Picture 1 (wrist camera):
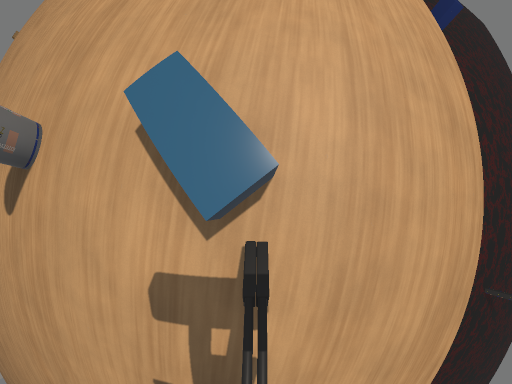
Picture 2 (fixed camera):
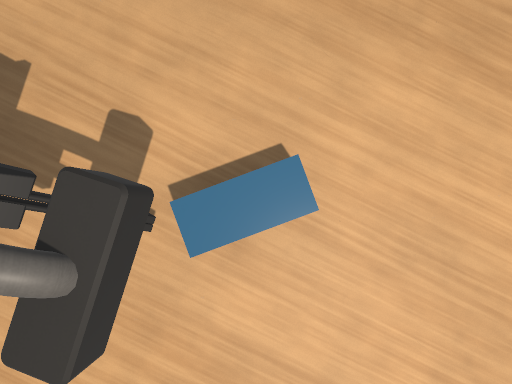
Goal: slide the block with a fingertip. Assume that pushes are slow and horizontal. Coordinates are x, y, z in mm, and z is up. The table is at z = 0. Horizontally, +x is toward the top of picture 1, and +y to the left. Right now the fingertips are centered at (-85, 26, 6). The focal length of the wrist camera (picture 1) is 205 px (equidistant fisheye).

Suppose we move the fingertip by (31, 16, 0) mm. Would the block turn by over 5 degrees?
No.

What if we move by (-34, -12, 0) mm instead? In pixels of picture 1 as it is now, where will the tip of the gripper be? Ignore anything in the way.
(277, 304)

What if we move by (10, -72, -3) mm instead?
(372, 227)
